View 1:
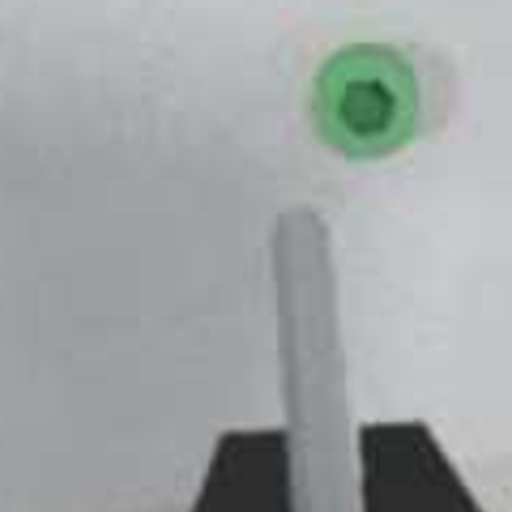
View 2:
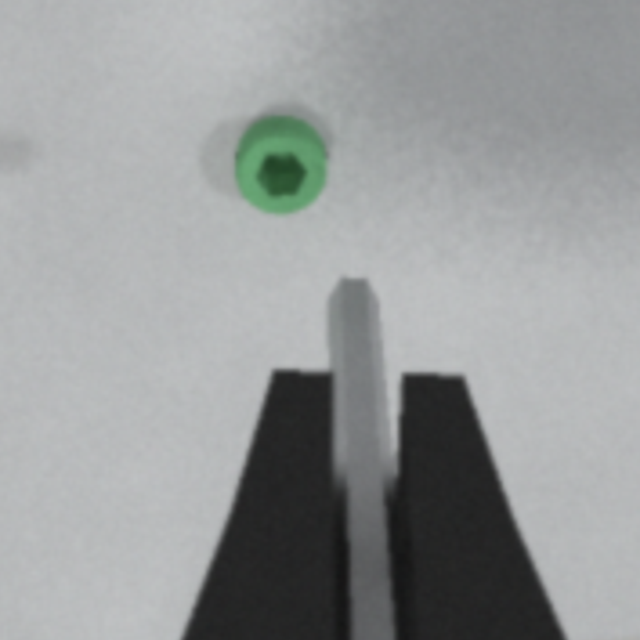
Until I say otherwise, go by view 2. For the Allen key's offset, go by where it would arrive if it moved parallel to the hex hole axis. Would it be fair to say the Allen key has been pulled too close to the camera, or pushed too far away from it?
pulled

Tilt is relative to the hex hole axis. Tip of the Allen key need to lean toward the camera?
Yes

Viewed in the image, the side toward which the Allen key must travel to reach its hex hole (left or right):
Left
